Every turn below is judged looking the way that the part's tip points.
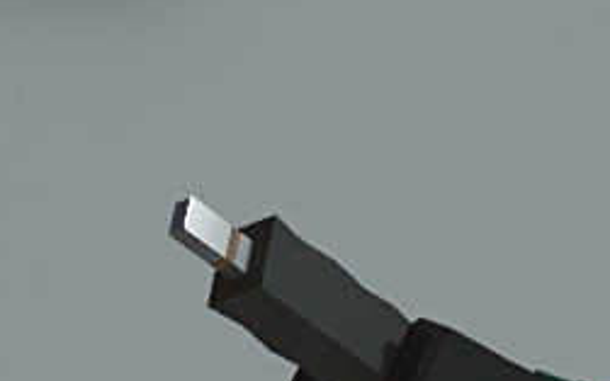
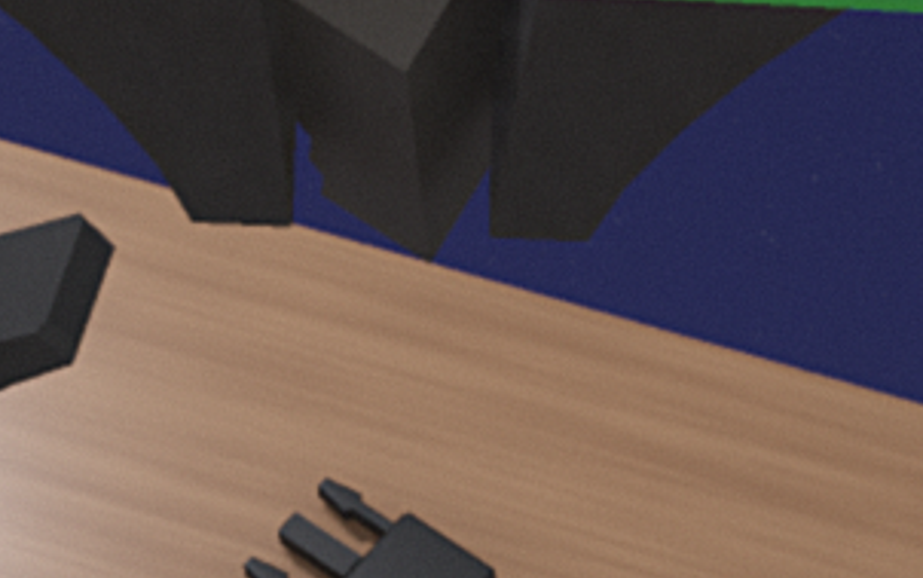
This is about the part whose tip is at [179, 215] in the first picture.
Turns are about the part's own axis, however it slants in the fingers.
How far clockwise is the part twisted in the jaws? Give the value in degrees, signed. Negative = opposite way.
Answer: 30
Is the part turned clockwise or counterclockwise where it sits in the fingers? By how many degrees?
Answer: clockwise, 30°
